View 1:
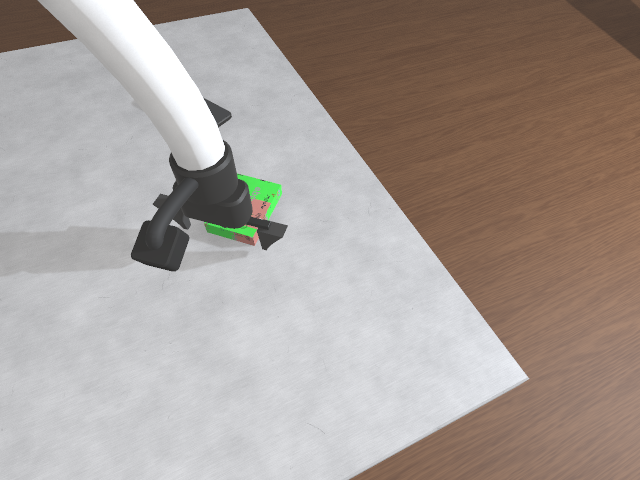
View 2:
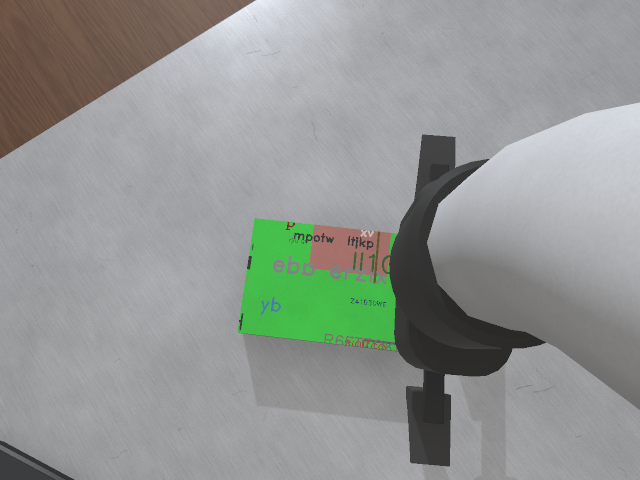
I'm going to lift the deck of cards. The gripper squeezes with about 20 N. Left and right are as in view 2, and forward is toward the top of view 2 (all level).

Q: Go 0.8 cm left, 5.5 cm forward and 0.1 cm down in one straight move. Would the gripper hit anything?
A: Yes.
